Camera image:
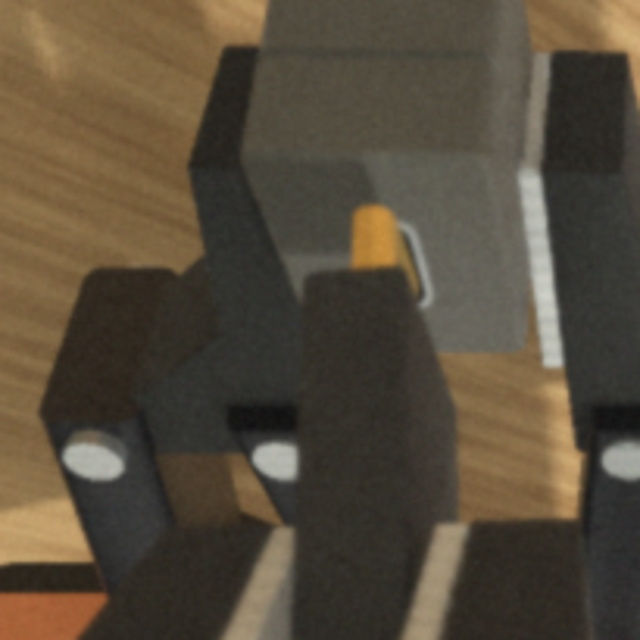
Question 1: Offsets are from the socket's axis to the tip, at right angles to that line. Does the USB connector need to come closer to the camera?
No.
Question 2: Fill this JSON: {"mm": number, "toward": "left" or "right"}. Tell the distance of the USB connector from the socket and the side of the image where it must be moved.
{"mm": 0.7, "toward": "right"}
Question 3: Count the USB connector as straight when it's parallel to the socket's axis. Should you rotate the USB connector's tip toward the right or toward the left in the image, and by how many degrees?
Toward the right, 5°
